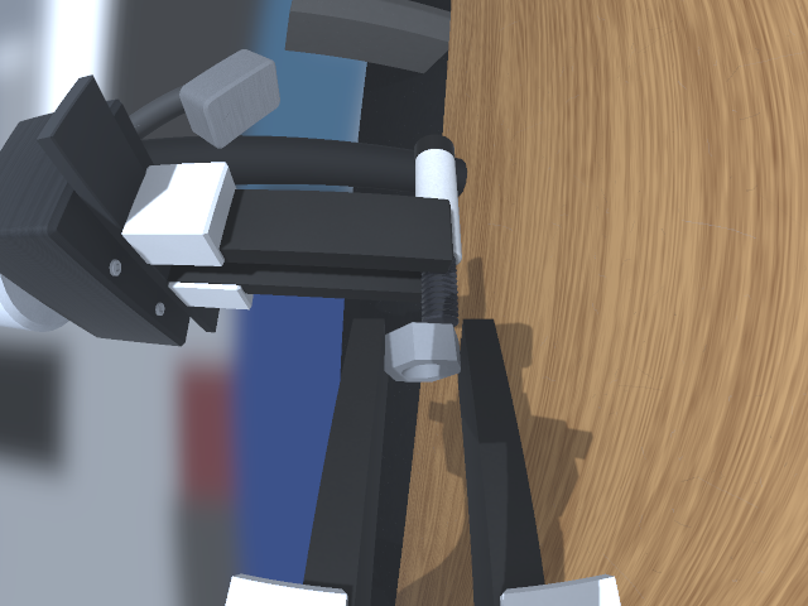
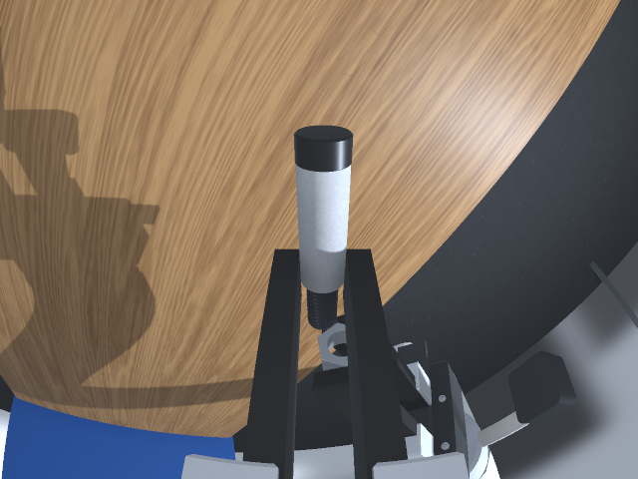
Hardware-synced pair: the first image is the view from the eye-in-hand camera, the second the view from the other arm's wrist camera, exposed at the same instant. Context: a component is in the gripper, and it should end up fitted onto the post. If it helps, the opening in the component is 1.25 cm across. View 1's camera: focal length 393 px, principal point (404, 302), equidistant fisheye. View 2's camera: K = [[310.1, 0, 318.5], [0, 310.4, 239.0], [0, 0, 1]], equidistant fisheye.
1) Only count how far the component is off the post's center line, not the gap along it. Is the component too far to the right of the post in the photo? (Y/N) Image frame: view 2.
Y

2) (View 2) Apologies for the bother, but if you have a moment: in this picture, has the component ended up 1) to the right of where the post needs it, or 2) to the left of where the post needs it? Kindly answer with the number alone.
1

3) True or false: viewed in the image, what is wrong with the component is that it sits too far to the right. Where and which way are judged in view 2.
True

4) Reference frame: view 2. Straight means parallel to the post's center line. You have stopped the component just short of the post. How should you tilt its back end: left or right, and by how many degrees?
Left, 5°

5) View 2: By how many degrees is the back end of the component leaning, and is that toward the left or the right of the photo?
5°, toward the right.

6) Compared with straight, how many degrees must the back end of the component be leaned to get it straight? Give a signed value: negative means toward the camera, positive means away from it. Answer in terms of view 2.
-4°

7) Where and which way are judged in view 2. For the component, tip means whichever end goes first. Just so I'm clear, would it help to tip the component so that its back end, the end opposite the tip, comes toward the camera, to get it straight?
Yes

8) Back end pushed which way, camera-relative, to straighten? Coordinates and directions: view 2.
Toward the camera.

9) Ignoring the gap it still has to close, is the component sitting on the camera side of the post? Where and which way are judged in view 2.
Yes
